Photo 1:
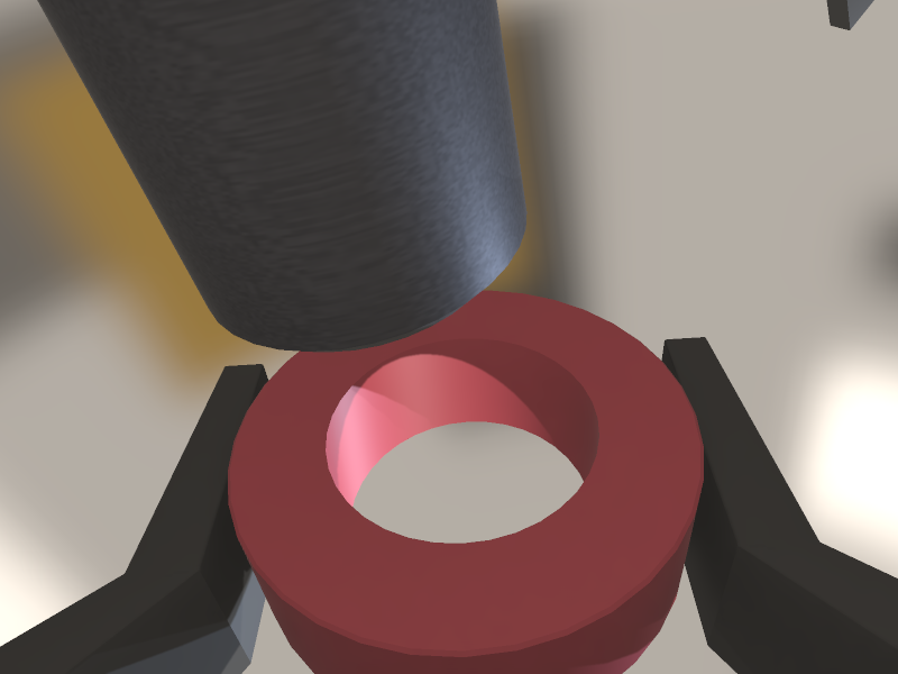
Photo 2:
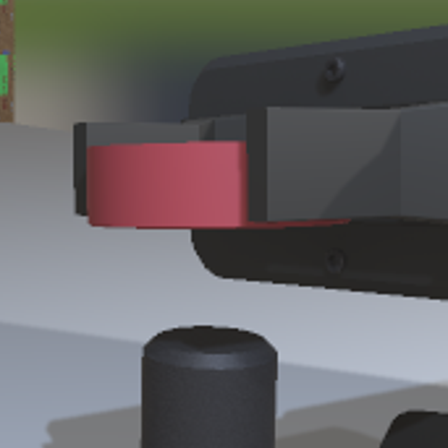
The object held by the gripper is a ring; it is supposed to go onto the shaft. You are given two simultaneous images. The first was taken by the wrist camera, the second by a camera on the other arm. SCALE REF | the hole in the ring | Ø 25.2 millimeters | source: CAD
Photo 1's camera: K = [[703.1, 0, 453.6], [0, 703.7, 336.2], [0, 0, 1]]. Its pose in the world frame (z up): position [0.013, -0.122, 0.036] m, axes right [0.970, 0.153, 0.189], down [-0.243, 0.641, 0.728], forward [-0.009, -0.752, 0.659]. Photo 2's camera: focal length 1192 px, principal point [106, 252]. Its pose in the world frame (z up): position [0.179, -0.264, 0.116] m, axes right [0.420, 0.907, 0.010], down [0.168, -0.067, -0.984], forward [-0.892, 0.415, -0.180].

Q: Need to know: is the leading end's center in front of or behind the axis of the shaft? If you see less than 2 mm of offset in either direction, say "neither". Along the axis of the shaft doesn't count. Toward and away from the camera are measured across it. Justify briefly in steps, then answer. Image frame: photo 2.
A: Photo 2: leading end at [217, 222], shaft at [210, 339]
Photo 1: leading end at [460, 425], shaft at [371, 259]
Let g be the gap along the axis, d the offset away from photo 2's camera, and s the offset to the right in photo 2
s ≈ 0.8 mm
In photo 2 it looks 19.3 mm out along the axis: 0.97 g + 0.25 d = 19.3
In photo 1 it looks 3.0 mm across the axis (right is positive): -0.92 d + 0.4 s = 3.0
Solving: g = 20.6 mm, d = -2.9 mm
Final answer: In front
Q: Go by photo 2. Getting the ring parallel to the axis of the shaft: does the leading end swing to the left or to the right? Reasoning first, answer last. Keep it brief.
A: Leading end at [217, 222]
10 mm back along its center line: [217, 162]
If it were straight, that would be at [219, 162]
The difference has a component of 2.2 px to the left
At about 6.12 px/mm, that's 2.2 / 6.12 = 0.4 mm
Its back end leans asin(0.4 / 10) = 2° that way, so its leading end points to the right
Final answer: Left
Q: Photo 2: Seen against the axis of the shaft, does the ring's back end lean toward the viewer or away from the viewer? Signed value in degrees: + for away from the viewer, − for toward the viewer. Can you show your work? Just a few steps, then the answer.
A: If it were straight, the ring would be seen about 81° from end-on
It's seen about 88° from end-on
Its back end leans 88 - 81 = 7° away from the viewer, so its leading end points toward the viewer
Final answer: +7
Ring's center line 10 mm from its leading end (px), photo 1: [468, 493]
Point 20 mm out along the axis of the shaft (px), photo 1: [429, 435]
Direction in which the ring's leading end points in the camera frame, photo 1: [-0.08, -0.77, -0.64]
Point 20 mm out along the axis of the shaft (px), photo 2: [213, 224]
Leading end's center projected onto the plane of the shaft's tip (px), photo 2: [214, 343]
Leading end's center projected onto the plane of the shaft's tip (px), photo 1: [409, 243]
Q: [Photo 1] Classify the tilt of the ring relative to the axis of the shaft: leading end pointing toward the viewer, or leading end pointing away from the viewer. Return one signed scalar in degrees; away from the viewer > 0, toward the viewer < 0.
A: +1
